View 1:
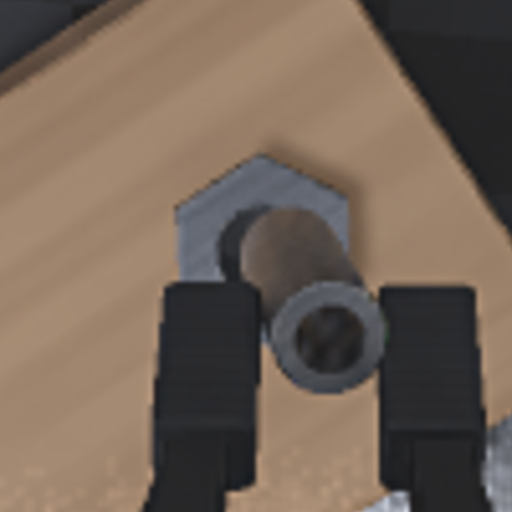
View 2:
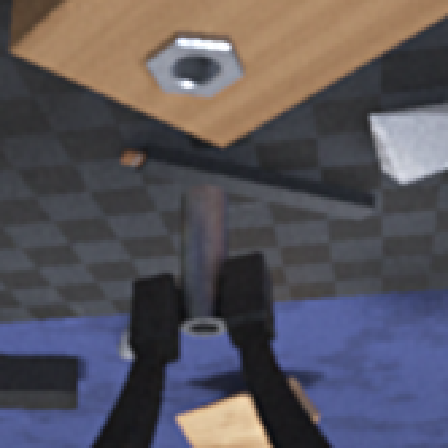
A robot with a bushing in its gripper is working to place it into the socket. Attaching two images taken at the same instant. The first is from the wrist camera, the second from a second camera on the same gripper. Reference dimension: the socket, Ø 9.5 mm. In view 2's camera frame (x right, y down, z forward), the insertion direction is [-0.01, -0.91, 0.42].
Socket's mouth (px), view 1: [265, 254]
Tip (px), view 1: [290, 256]
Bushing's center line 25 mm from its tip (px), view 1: [328, 334]
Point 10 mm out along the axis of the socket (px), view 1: [274, 276]
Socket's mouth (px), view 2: [195, 71]
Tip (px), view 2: [204, 196]
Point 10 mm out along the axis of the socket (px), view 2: [196, 115]
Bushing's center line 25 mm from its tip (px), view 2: [204, 321]
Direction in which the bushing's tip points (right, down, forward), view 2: [0.01, -0.90, 0.43]
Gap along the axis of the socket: 24.8 mm
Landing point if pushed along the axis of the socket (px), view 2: [202, 85]
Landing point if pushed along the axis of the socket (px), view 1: [265, 203]

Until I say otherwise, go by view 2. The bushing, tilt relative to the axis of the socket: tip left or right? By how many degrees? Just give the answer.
Right, 1°

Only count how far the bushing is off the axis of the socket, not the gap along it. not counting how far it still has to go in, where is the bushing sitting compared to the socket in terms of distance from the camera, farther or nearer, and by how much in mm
farther, 4.9 mm

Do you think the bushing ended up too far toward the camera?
No

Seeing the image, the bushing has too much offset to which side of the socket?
The right

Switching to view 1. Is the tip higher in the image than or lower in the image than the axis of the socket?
Higher

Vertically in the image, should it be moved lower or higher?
Lower
